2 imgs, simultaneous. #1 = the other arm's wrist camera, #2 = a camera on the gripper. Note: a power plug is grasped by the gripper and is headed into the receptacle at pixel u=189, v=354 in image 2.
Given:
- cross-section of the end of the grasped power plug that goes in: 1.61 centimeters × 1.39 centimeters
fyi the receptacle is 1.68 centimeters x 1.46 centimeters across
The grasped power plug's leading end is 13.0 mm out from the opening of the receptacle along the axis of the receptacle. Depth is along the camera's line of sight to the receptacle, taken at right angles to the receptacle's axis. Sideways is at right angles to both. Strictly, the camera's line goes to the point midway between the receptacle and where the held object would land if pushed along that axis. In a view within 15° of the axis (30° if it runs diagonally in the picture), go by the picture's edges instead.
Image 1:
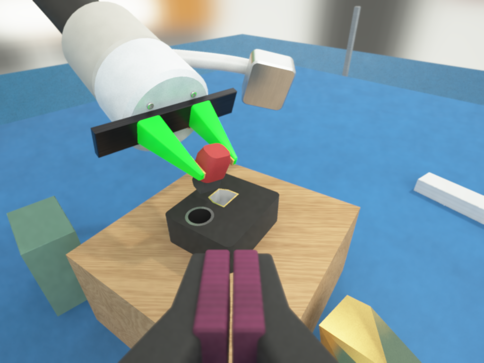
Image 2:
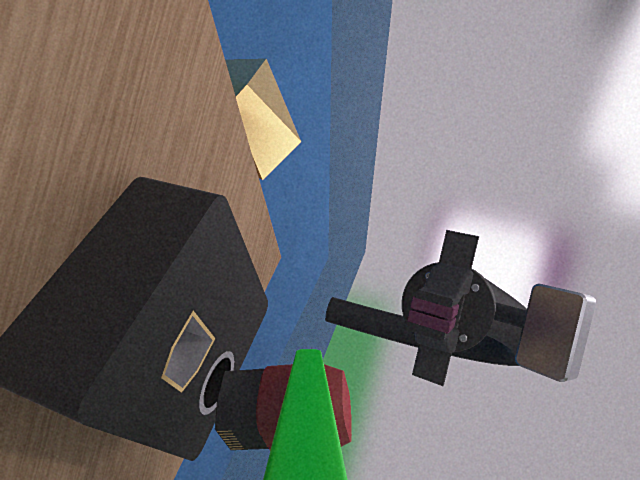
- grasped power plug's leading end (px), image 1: (203, 184)
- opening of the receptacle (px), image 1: (222, 196)
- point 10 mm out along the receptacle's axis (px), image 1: (221, 185)
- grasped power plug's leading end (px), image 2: (228, 412)
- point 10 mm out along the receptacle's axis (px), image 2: (223, 366)
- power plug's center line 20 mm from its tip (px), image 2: (304, 408)
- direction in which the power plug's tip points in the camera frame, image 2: [-0.98, 0.12, 0.14]
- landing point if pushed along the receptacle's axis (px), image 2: (185, 395)
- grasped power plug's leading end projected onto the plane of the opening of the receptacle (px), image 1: (205, 199)
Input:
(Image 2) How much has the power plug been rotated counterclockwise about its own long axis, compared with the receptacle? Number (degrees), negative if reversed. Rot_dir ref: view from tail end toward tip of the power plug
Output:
-14
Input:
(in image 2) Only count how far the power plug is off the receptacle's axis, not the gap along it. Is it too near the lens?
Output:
No
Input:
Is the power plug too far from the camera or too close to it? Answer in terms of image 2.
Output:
Too far from the camera, by 8 mm.
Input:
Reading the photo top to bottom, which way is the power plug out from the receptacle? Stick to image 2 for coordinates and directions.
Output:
Toward the bottom
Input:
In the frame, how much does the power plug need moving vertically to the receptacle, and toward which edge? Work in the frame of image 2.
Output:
10 mm, toward the top edge
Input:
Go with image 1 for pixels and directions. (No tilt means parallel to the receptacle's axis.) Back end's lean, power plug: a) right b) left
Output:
a
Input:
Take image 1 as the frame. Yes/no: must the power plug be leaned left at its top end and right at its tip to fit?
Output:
yes
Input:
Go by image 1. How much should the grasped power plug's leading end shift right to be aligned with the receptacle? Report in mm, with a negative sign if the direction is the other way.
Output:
13
